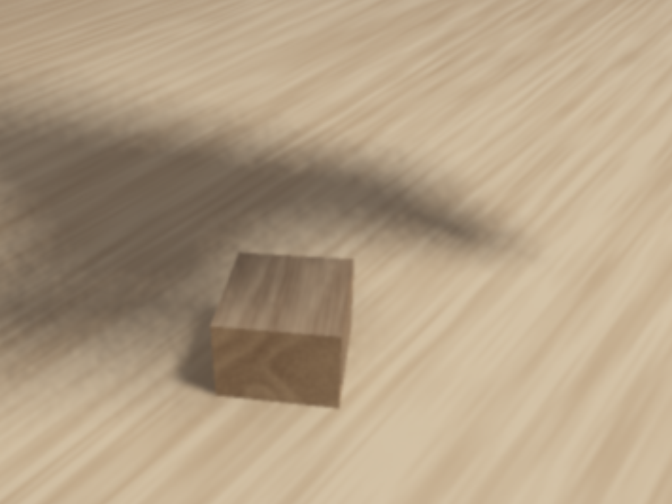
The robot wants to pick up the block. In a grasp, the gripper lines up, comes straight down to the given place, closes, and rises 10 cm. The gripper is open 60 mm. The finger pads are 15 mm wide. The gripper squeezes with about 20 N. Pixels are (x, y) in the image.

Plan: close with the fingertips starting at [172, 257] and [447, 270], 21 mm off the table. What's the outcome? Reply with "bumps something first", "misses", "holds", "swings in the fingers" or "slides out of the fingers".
misses
